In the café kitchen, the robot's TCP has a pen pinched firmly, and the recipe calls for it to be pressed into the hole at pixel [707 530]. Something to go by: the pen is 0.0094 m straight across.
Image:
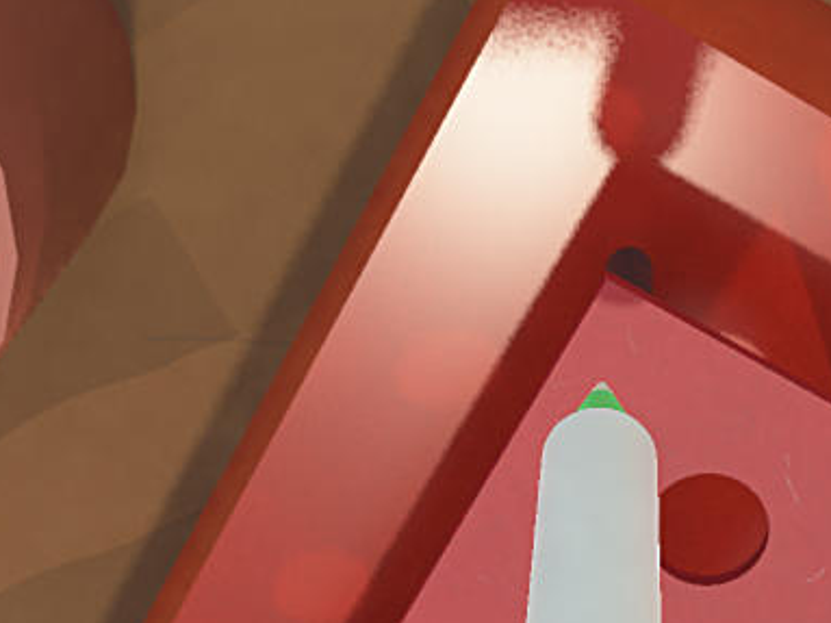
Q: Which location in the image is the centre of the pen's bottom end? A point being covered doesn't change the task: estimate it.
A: (602, 387)
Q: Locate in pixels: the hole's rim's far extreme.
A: (708, 585)
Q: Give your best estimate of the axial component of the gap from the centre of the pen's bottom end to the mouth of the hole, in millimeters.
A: 14.6 mm
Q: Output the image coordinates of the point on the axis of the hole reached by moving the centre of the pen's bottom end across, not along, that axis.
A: (712, 596)
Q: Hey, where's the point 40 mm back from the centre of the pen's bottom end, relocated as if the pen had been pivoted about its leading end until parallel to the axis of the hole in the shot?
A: (594, 587)
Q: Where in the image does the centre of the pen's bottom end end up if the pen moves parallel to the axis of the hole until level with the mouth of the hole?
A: (604, 330)
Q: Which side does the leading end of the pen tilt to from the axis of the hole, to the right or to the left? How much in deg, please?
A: 0°
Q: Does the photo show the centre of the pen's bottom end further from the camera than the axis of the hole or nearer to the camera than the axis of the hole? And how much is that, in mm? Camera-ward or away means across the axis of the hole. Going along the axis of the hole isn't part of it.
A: Nearer, 20.9 mm
